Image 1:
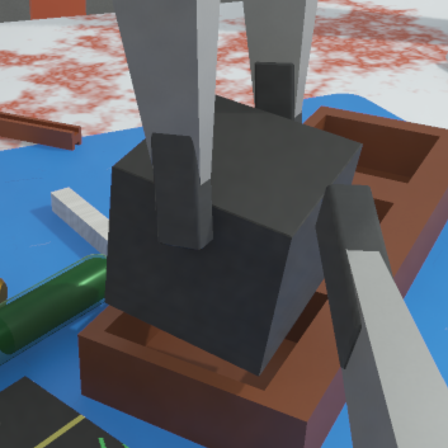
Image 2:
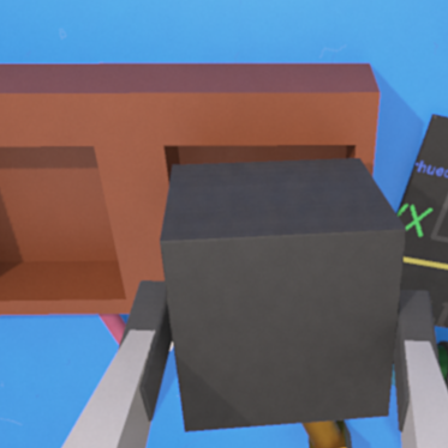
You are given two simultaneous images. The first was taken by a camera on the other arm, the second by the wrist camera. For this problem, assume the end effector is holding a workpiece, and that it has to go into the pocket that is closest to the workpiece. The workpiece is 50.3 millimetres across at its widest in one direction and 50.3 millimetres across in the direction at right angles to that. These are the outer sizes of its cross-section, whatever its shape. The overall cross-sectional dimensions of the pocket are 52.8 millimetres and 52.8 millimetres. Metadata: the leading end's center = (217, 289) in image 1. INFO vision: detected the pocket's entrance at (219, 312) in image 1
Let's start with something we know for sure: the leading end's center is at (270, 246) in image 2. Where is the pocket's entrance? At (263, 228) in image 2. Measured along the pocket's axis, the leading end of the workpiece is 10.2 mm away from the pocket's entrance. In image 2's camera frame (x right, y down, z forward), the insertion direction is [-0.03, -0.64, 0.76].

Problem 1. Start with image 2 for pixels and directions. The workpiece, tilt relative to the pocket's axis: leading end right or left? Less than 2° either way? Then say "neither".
left
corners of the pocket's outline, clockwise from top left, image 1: (103, 331), (184, 252), (330, 295), (264, 390)
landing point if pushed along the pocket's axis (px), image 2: (270, 228)
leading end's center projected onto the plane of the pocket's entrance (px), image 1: (216, 316)
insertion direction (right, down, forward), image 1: [0.03, 0.86, 0.51]
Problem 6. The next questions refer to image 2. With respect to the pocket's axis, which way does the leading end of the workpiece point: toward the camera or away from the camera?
away
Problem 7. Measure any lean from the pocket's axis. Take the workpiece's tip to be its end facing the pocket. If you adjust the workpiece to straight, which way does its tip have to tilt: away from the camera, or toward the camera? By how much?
Toward the camera, 8 degrees
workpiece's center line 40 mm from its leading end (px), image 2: (283, 317)
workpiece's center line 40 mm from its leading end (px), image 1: (236, 183)
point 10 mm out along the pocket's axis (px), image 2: (262, 246)
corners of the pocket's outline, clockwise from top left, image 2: (163, 145), (355, 144), (345, 296), (184, 298)
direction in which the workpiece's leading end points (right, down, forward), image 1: [-0.04, 0.78, 0.63]
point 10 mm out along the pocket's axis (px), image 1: (221, 286)
